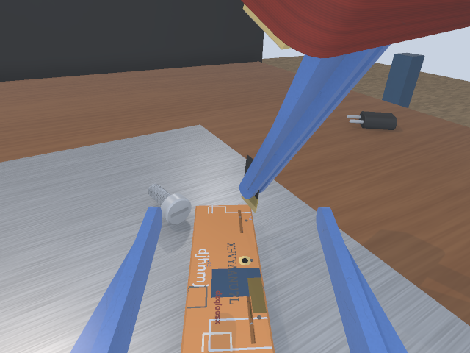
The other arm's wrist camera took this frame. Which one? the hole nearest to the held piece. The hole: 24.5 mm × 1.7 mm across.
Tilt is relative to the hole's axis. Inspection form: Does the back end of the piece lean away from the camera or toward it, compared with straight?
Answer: The back end leans 10° away from the camera.
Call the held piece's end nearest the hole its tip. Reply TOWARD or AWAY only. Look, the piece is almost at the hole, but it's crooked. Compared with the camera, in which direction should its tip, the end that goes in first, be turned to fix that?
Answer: AWAY
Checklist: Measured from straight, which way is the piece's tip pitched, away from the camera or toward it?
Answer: The tip is pitched 10° toward the camera.
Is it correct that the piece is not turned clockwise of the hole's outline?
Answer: Yes
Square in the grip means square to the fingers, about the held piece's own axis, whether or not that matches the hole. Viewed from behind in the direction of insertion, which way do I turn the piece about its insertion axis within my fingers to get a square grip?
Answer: Anticlockwise
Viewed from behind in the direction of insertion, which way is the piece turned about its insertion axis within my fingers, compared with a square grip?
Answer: Clockwise
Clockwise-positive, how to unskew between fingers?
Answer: -19°
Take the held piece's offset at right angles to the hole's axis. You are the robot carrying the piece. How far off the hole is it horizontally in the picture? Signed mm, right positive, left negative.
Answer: +4.9 mm
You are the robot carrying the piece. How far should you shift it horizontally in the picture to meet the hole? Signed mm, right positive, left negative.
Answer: -4.9 mm
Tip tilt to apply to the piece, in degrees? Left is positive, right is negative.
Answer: -5°
